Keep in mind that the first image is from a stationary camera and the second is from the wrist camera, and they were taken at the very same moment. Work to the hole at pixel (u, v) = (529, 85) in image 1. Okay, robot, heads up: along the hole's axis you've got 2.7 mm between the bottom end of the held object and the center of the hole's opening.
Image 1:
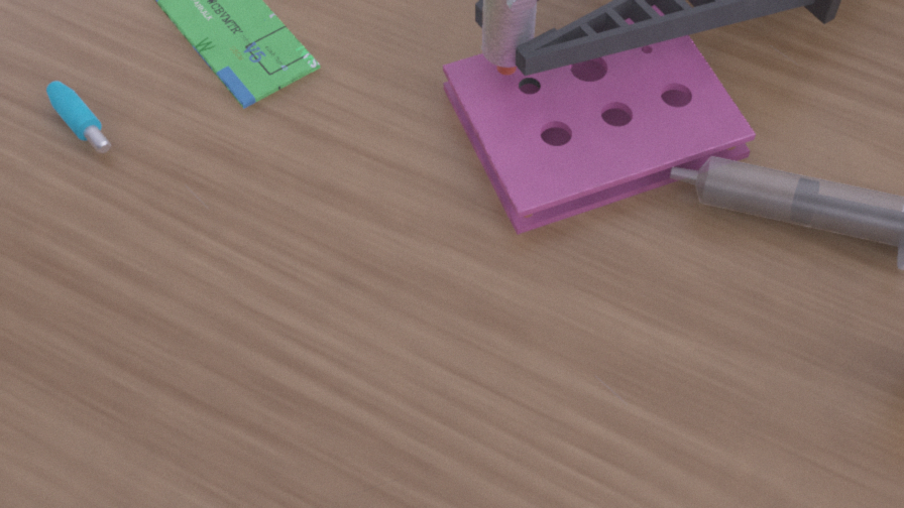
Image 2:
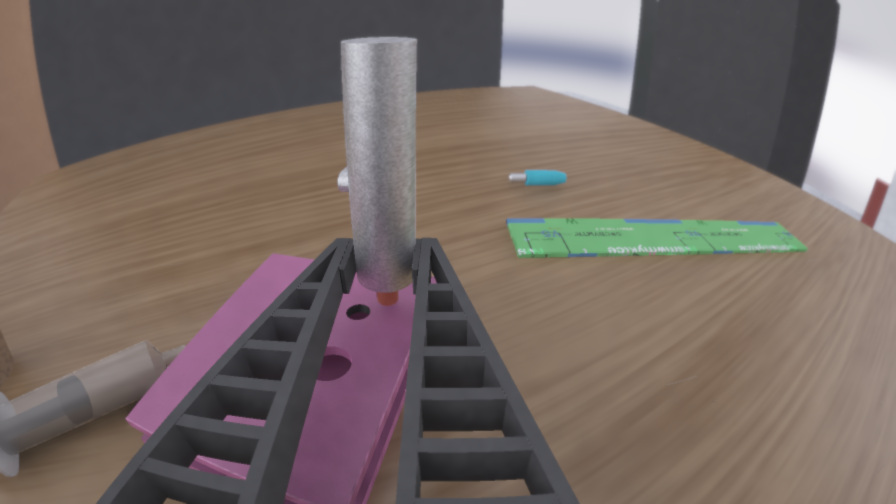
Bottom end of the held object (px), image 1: (506, 68)
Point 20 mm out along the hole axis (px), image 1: (532, 47)
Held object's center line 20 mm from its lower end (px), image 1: (508, 27)
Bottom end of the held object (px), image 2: (387, 299)
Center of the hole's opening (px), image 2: (358, 311)
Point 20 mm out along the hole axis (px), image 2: (350, 259)
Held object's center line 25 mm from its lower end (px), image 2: (383, 231)
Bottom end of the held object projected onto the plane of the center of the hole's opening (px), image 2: (388, 305)
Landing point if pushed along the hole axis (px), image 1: (506, 73)
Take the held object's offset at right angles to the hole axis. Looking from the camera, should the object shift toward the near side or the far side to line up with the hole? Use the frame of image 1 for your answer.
Near side
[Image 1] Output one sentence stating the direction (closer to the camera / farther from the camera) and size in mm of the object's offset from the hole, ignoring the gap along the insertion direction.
The object is 5.3 mm farther from the camera.
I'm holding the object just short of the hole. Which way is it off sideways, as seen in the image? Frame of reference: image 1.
Left.
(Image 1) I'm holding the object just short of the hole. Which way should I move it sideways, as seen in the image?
Right.
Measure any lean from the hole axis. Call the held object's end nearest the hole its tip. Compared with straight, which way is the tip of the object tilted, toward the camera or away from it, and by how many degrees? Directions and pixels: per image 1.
Toward the camera, 2°
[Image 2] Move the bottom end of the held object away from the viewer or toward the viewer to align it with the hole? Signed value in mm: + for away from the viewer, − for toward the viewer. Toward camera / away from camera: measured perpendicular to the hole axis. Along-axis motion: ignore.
-1.4
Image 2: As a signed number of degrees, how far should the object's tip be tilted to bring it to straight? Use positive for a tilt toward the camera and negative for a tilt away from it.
+2°
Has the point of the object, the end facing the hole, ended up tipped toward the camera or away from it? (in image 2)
Away from it
